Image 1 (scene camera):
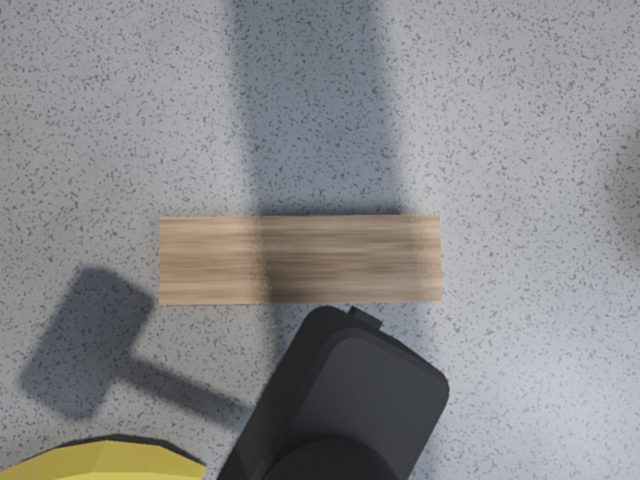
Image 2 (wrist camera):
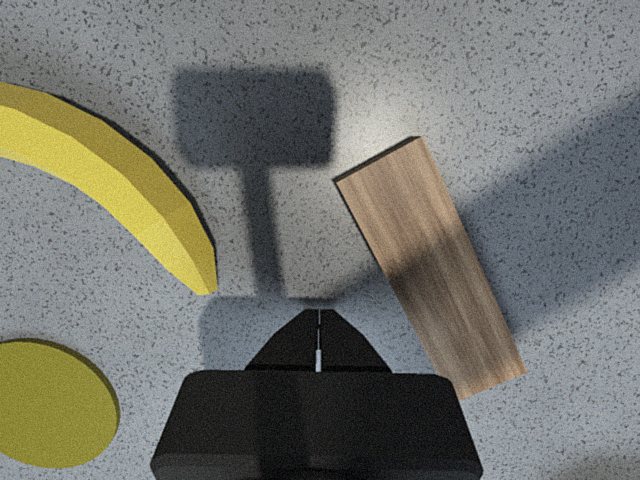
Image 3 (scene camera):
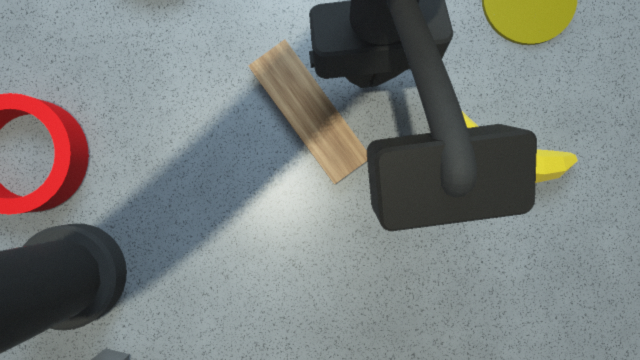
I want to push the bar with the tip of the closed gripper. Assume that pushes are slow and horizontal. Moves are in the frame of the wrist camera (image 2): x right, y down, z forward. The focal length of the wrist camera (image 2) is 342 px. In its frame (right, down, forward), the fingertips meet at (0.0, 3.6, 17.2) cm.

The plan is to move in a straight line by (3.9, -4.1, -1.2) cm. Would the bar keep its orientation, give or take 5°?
No

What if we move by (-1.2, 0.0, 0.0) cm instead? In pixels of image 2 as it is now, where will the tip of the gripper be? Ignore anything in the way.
(294, 312)
